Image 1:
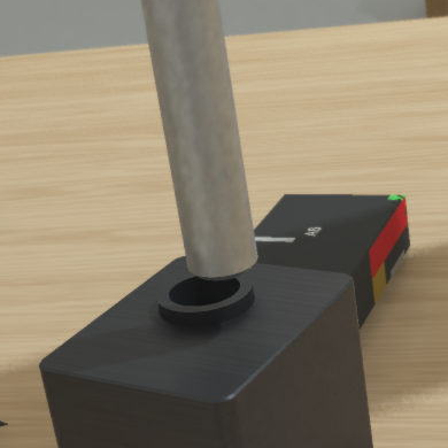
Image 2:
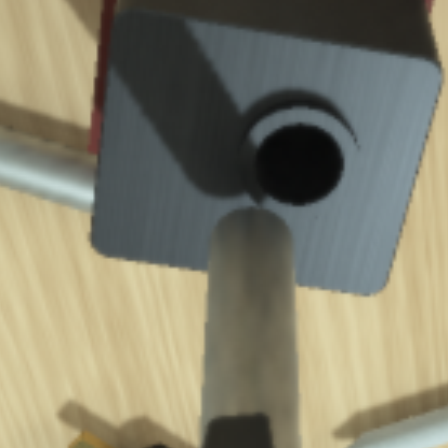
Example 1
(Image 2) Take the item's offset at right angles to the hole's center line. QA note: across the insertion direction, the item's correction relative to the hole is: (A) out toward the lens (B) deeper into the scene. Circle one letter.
A

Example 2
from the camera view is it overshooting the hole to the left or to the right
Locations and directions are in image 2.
to the left
